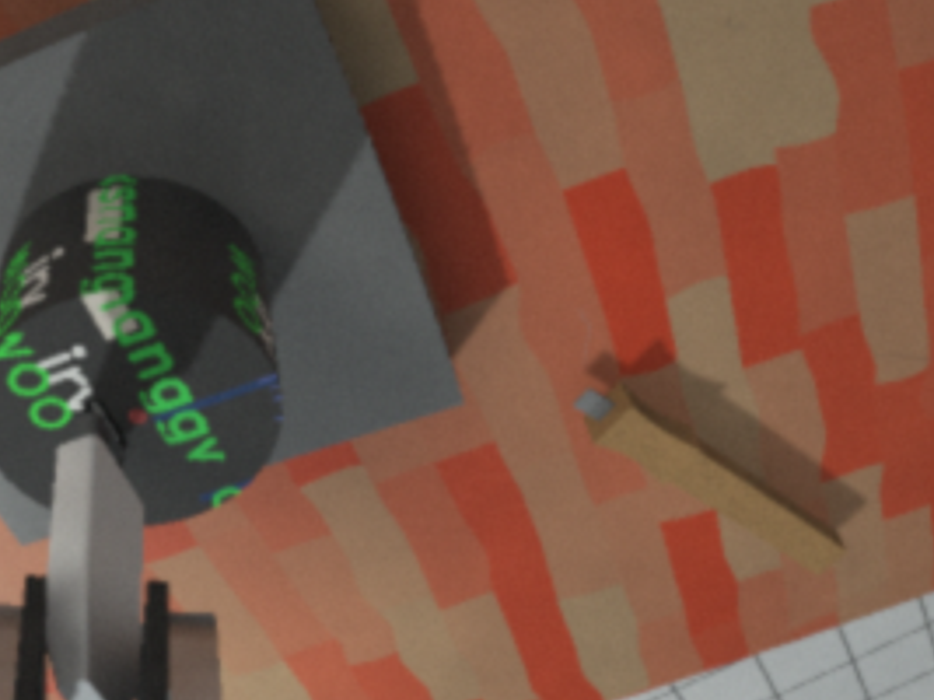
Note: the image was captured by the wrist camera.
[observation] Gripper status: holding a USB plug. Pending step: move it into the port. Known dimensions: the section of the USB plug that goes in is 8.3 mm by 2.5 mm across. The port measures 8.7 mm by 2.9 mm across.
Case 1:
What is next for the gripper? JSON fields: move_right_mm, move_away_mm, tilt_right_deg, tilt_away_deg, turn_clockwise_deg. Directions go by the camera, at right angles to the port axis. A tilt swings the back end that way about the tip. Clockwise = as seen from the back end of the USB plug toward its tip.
{"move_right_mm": 0.1, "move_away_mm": 0.0, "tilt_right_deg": 0, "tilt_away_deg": 0, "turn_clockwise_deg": 0}
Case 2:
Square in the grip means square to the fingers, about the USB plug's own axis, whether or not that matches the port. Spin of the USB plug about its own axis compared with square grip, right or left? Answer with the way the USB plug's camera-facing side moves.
left
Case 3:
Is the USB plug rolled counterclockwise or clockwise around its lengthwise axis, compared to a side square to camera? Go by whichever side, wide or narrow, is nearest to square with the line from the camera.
counterclockwise
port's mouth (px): (105, 427)
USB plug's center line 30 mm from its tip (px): (94, 634)
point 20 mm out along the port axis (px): (99, 549)
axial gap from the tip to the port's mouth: 2 mm
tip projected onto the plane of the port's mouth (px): (104, 427)
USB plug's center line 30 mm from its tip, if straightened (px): (95, 633)
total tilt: 0.3°
